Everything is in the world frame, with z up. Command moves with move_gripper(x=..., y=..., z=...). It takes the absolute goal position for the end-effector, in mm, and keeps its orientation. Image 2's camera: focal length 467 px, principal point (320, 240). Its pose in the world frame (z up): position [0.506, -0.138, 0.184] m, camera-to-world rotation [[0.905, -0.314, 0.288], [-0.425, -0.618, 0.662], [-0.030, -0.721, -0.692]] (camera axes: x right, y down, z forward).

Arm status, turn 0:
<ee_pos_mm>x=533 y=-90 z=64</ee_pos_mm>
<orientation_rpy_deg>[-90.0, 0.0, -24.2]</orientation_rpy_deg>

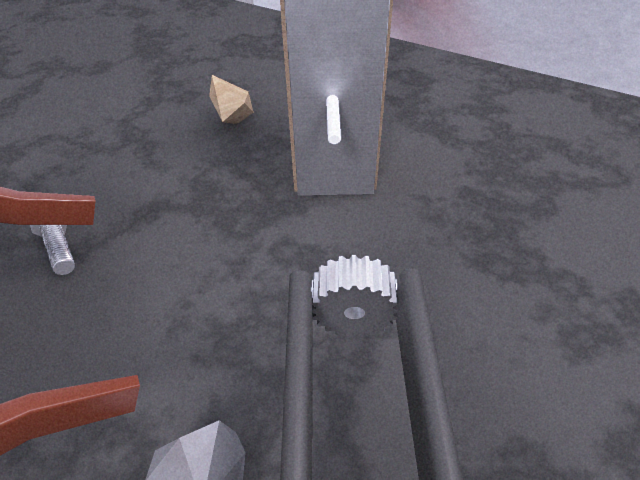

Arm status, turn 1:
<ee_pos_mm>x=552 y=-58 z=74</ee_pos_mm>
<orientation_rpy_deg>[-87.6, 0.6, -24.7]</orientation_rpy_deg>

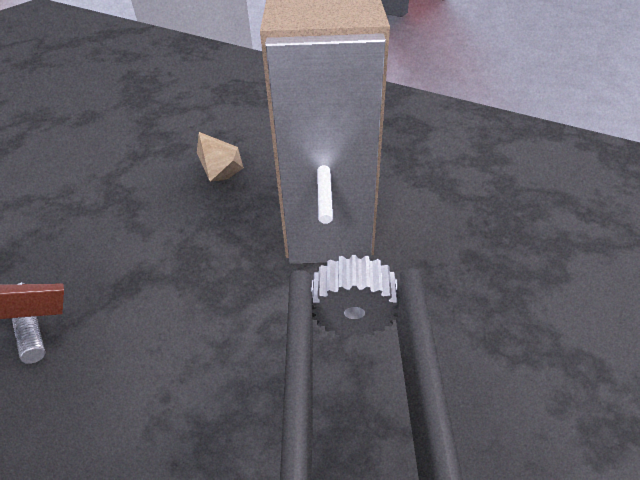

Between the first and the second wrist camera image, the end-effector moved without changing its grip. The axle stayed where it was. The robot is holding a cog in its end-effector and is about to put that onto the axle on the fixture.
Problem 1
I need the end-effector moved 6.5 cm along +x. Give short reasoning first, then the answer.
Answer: Now at x=552 y=-58 z=74
Move by x=65 y=0 z=0
x: 552 + 65 = 617
y: -58 + 0 = -58
z: 74 + 0 = 74
=> move_gripper(x=617, y=-58, z=74)

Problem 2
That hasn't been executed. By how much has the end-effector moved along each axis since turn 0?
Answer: x=19 y=32 z=10
